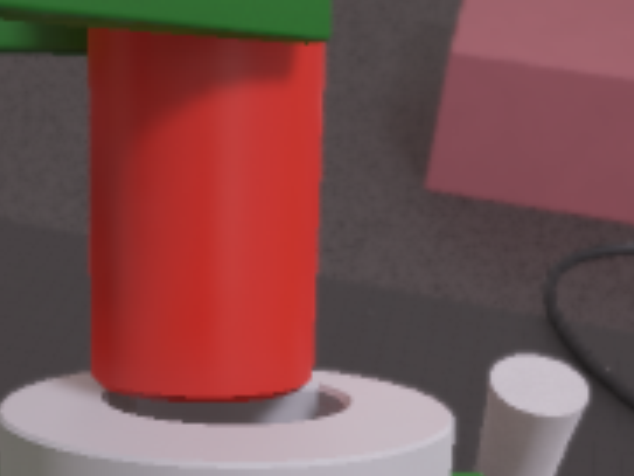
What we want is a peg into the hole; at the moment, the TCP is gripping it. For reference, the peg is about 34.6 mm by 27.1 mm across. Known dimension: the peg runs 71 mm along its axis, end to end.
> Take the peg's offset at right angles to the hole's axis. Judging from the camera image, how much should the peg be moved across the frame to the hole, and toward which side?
3.9 mm toward the right
